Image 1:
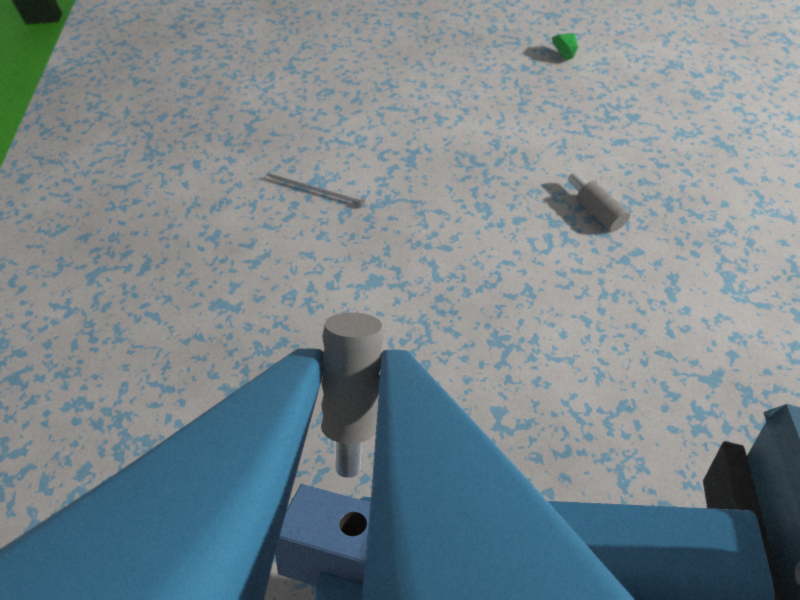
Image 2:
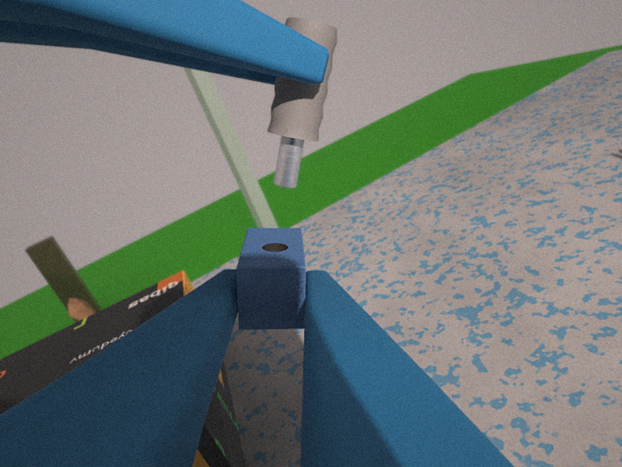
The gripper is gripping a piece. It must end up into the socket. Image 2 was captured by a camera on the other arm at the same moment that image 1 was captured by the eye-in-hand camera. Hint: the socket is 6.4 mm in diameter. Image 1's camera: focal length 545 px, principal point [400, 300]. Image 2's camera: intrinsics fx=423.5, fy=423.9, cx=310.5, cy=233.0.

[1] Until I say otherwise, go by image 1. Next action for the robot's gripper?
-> Swing the piece's tail end 2° to the left and 9° toward the viewer, pivoting on its tip. Shift the piece 1.1 mm to the right and 3.1 mm toward the viewer. Then slide it straight in.
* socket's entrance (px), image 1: [353, 523]
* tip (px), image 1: [348, 469]
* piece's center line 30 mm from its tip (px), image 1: [352, 353]
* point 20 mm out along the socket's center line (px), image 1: [352, 466]
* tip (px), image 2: [284, 185]
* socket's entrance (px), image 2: [275, 247]
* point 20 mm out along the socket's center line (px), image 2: [274, 168]
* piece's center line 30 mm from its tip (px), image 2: [306, 56]
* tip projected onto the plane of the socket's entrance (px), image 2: [285, 244]
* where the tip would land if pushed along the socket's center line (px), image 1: [348, 512]
